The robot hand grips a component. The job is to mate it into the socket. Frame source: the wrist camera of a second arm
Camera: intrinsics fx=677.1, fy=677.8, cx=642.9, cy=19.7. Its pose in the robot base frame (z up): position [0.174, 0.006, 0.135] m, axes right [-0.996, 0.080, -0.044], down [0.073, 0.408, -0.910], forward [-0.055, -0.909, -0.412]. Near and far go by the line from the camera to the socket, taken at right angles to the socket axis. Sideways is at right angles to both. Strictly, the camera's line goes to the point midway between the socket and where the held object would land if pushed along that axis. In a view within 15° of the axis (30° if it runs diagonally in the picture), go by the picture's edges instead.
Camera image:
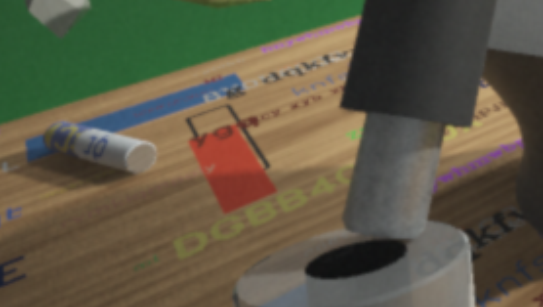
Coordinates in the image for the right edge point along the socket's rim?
(407, 247)

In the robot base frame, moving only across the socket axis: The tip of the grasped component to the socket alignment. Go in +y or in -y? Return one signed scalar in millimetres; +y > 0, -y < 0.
2.6

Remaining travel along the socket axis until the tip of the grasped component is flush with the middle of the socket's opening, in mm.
1.4 mm

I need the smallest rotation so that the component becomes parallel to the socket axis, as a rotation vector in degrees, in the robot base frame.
[-15, 12, 5]

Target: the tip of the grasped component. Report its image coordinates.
(382, 232)

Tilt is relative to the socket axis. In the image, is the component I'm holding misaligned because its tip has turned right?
No

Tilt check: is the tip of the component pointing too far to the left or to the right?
left

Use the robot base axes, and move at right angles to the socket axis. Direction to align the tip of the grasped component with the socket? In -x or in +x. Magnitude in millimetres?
+x, 1.7 mm

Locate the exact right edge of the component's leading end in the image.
(418, 235)

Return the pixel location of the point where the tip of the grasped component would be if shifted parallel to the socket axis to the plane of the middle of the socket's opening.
(383, 245)

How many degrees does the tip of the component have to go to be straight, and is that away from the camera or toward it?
10°, away from the camera

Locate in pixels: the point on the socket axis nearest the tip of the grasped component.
(356, 244)

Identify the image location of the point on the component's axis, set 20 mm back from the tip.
(423, 44)

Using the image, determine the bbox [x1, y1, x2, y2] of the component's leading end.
[345, 226, 418, 238]

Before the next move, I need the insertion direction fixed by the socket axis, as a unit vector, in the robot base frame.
[0.00, 0.35, -0.94]

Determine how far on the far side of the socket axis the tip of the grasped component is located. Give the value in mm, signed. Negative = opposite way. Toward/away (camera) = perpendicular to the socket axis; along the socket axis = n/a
2.1

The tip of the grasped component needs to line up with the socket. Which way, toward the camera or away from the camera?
Toward
